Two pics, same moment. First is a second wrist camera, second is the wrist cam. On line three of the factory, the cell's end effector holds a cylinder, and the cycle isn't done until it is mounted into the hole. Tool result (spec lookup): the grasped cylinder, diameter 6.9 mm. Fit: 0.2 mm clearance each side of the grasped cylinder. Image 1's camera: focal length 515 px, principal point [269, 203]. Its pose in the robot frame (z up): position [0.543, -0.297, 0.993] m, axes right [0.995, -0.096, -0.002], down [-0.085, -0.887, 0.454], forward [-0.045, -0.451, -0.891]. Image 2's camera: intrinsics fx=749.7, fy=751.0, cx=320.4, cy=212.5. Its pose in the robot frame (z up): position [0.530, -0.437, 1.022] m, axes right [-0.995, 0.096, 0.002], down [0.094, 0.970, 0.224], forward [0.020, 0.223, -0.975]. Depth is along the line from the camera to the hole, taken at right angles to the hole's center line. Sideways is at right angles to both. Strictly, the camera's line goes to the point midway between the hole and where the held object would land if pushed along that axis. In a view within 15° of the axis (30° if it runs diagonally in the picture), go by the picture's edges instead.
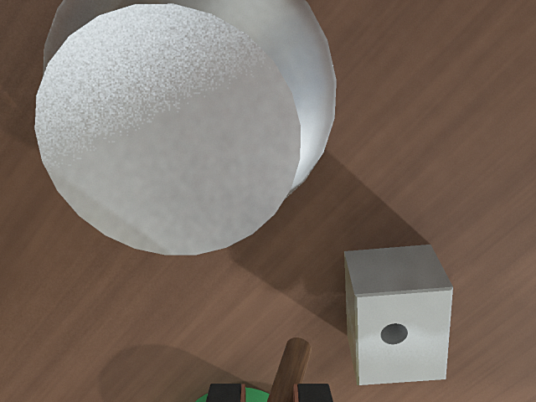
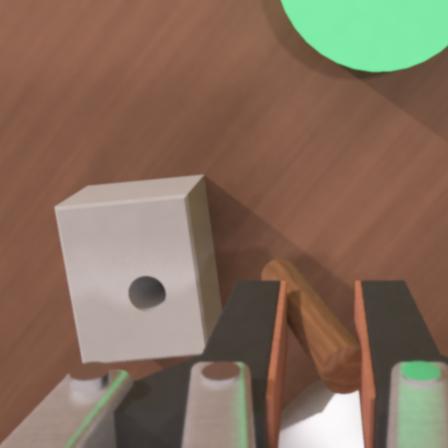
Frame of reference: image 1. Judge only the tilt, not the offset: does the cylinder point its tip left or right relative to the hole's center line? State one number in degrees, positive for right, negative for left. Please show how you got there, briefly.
Tip at [298, 347]
10 mm back along its center line: [290, 375]
If it were straight, that would be at [300, 375]
The difference has a component of 10.1 px left
At about 3.97 px/mm, that's 10.1 / 3.97 = 2.5 mm
Its tail end leans asin(2.5 / 10) = 14° that way, so its tip points right
Answer: 14
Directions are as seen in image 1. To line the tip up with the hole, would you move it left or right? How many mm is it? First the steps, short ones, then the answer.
Tip at [298, 347], hole at [394, 334]
Gap along the axis ≈ 1.0 mm
Pushed straight in, it lands at [298, 344]
Its miss has a component of 95.9 px left
Scale that way ≈ 3.76 px/mm
Offset = 95.9 / 3.76 = 25.5 mm
Answer: 25.5 mm right
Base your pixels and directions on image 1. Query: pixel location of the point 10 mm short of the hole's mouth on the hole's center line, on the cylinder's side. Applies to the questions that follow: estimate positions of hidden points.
[402, 361]
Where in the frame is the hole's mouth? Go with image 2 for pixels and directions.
[147, 293]
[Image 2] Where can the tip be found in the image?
[279, 276]
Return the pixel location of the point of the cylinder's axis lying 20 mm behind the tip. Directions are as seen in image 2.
[304, 311]
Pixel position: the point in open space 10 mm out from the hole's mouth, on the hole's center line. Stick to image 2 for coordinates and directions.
[134, 312]
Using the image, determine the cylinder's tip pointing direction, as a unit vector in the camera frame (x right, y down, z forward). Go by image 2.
[-0.26, -0.21, 0.94]
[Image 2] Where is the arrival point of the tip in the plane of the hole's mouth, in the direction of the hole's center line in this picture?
[279, 274]
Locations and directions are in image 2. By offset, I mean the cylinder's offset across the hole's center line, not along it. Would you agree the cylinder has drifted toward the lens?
Yes
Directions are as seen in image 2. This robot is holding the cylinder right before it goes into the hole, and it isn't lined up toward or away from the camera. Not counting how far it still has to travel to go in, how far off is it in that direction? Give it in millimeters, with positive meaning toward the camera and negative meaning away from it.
+13.8 mm
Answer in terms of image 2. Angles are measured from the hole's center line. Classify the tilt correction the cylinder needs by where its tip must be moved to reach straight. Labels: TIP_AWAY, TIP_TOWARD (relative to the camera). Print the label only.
TIP_TOWARD
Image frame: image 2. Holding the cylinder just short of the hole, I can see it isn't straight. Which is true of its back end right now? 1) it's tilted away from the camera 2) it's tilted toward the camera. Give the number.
2
